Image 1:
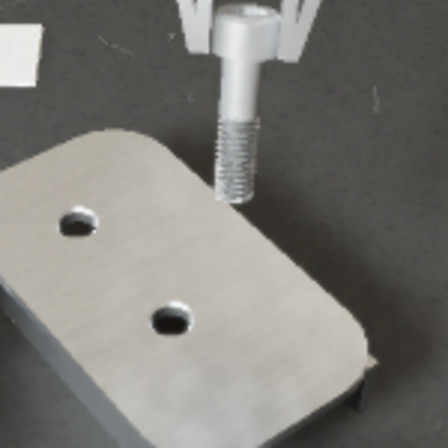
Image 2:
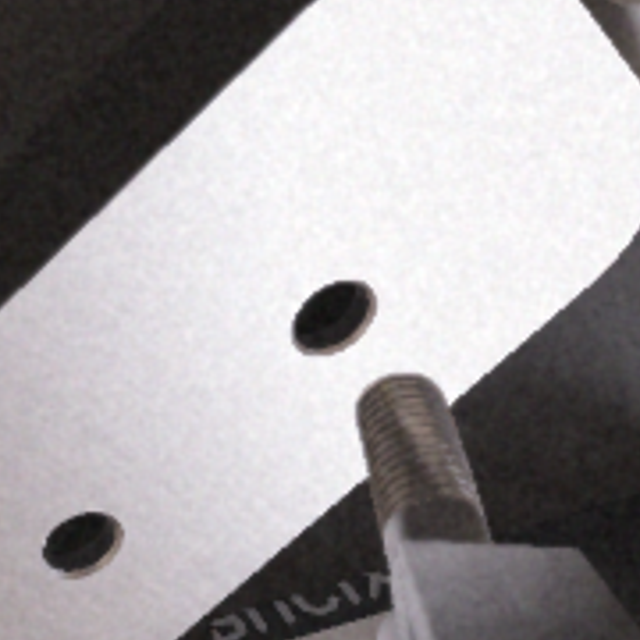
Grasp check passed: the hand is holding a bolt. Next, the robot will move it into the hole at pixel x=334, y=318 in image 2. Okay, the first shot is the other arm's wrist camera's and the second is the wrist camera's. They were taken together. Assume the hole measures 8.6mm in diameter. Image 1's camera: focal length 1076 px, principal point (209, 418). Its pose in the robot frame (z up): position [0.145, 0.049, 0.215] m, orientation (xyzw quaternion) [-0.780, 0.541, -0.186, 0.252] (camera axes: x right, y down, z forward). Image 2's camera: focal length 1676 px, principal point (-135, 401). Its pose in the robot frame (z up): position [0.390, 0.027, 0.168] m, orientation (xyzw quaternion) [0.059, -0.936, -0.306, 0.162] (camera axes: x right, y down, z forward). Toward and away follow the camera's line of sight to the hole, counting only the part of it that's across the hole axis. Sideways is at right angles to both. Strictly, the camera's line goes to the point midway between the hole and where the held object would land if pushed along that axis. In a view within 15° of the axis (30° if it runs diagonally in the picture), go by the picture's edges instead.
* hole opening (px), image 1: (171, 318)
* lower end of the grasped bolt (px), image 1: (233, 195)
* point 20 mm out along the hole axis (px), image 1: (169, 250)
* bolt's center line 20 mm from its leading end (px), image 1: (241, 94)
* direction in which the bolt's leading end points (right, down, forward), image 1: [-0.06, 0.83, 0.55]
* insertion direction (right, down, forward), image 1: [-0.02, 0.60, 0.80]
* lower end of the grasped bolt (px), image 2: (399, 405)
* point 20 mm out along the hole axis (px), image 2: (436, 436)
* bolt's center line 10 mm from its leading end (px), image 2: (420, 480)
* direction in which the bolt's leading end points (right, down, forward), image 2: [0.08, -0.61, 0.79]
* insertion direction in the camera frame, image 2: [-0.27, -0.59, 0.76]
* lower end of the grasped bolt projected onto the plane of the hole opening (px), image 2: (259, 242)
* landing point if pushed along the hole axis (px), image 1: (228, 289)
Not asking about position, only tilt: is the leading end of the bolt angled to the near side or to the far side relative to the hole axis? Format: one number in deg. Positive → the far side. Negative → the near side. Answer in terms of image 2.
13
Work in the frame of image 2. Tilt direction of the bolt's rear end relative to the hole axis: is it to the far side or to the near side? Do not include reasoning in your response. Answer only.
near side
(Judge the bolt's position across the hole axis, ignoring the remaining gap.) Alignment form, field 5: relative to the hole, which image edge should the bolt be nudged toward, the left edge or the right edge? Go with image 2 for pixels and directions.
Right edge
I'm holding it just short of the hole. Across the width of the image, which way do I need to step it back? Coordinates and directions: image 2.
To the right.
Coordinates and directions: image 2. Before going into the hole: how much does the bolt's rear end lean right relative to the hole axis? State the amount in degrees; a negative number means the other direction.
-15
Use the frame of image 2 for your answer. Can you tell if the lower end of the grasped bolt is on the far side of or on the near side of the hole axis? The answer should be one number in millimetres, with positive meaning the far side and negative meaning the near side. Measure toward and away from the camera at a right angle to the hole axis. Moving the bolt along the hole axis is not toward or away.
-15
